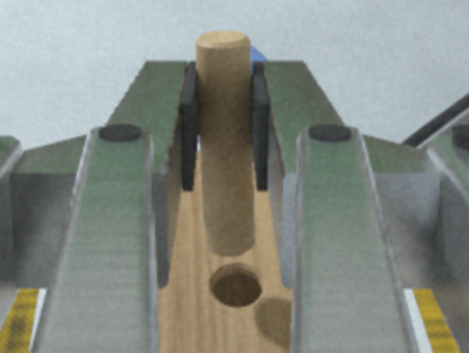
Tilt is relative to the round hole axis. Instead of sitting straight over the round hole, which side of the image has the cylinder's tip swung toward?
Right

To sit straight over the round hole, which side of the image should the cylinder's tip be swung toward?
Left

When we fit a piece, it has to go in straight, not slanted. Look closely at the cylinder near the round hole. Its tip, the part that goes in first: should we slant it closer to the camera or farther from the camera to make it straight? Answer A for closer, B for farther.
B

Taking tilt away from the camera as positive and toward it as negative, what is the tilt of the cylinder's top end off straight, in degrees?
+17°

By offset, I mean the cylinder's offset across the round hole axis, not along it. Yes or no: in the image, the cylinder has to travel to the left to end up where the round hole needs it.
No

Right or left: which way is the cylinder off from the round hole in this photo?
It's off to the left.

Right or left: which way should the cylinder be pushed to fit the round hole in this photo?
It should be pushed to the right.
